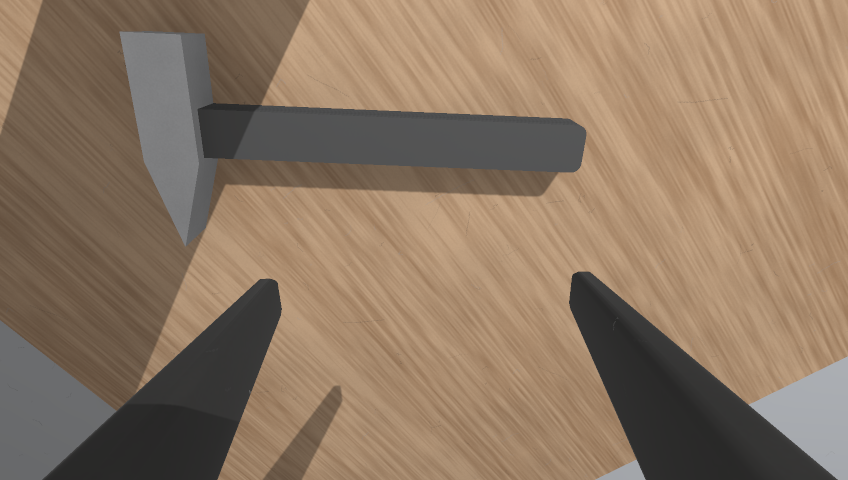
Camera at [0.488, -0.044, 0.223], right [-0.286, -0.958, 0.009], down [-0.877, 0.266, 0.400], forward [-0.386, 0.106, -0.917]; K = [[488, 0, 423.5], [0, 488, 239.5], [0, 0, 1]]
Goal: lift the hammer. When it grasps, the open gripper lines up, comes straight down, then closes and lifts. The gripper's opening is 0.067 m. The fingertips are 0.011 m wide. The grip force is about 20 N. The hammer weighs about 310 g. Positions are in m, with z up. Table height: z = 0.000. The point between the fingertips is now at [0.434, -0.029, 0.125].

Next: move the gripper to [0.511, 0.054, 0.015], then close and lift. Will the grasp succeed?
Yes.
